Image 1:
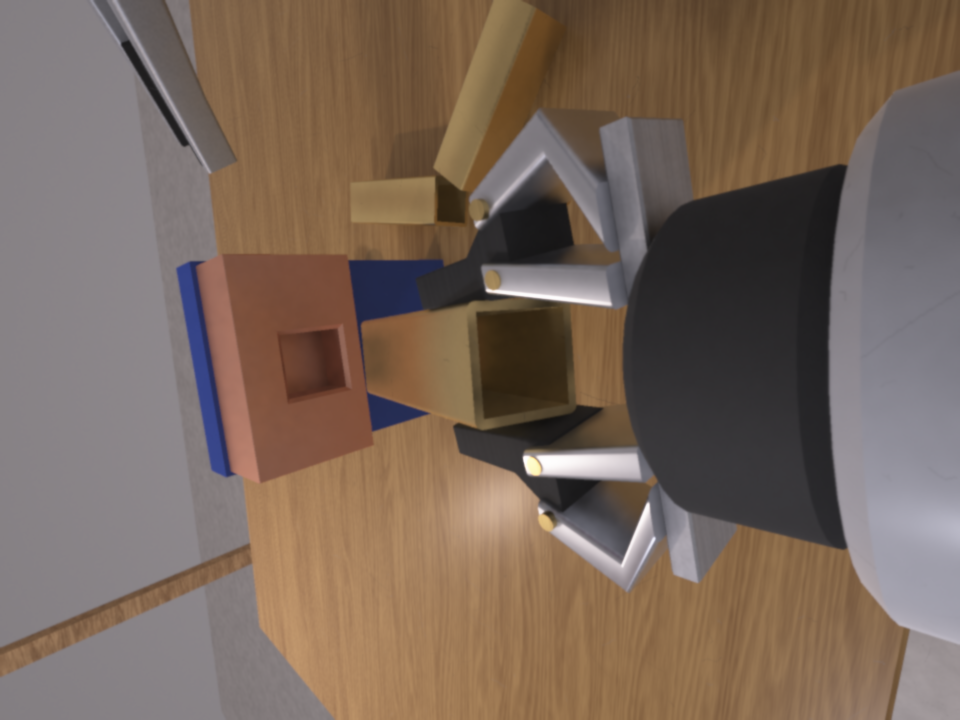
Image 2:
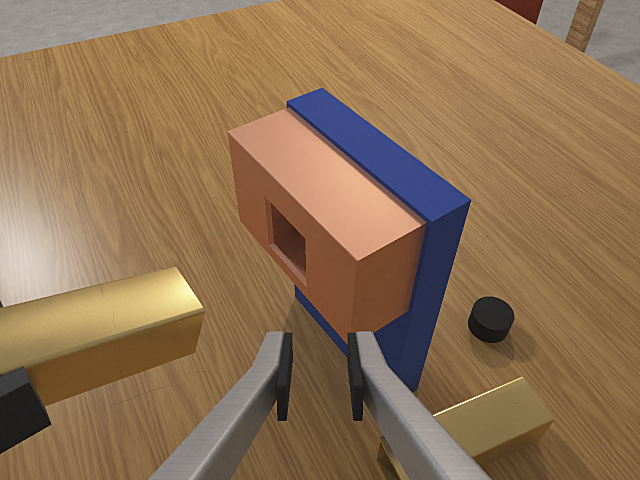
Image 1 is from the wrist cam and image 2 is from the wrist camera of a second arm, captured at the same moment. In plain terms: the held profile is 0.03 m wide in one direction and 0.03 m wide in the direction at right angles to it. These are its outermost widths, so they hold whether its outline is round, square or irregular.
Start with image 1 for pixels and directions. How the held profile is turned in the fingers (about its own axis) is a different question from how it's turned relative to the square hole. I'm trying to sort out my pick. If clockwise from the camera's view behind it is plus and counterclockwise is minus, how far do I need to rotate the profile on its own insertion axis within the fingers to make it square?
-11°
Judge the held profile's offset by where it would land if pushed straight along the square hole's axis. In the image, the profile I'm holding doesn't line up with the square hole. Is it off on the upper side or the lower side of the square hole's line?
upper
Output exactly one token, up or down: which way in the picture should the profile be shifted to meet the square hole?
down
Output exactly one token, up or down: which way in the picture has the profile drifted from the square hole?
up
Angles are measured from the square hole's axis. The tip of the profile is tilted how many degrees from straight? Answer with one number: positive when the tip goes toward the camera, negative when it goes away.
-18°
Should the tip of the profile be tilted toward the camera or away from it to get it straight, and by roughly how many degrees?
Toward the camera, 18°
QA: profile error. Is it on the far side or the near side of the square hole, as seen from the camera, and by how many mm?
Far side, 8.2 mm
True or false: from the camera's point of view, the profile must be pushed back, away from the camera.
False
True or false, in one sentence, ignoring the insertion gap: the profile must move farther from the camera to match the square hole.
False, it must not move farther from the camera.
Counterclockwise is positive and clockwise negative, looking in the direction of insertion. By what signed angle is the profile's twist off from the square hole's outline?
-3°
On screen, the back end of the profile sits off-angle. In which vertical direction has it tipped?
Down
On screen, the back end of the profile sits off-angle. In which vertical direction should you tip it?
Up
